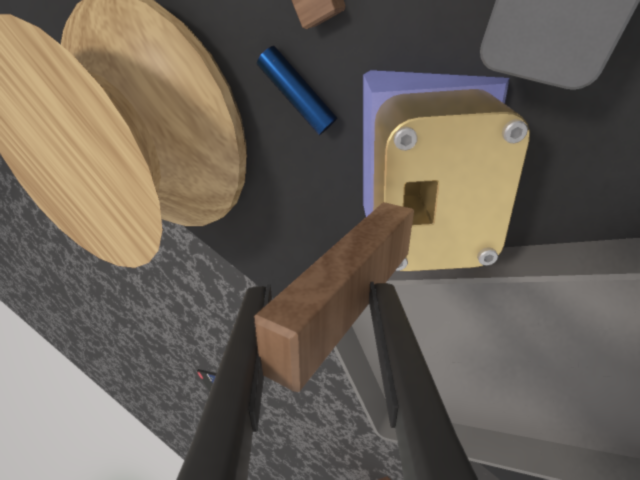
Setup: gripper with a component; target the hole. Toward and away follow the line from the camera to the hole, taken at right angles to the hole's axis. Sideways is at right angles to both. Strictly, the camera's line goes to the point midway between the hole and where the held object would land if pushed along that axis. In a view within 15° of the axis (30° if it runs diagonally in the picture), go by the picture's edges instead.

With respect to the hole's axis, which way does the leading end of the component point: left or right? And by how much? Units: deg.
Right, 28 degrees

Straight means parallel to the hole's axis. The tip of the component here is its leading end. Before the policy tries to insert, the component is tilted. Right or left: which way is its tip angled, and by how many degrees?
Right, 28 degrees

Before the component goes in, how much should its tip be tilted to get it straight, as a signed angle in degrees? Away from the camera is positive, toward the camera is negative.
-18°

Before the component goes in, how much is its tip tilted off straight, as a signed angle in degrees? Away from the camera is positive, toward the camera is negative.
+18°

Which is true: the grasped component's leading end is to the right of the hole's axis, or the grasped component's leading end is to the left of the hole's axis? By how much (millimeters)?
Left, 9.1 mm

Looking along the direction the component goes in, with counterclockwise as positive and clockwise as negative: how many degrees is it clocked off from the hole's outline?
-2°

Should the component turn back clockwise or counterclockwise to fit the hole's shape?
counterclockwise

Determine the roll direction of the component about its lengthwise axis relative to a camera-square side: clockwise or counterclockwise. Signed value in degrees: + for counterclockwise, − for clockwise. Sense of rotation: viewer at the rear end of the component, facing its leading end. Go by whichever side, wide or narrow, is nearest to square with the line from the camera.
32

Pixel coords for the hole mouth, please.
(419, 204)

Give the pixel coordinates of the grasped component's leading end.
(396, 227)

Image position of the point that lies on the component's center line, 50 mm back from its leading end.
(304, 326)

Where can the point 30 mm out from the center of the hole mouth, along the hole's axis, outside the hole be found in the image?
(445, 261)

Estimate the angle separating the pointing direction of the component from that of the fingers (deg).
33 degrees

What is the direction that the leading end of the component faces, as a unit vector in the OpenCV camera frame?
[0.52, -0.43, 0.74]

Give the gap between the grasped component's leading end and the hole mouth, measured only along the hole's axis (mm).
11.8 mm

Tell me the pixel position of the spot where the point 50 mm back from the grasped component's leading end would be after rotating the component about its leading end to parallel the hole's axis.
(440, 366)

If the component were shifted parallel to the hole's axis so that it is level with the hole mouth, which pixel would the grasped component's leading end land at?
(390, 207)

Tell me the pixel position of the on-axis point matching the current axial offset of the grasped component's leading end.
(428, 224)

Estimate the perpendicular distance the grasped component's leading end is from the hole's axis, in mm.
9.5 mm
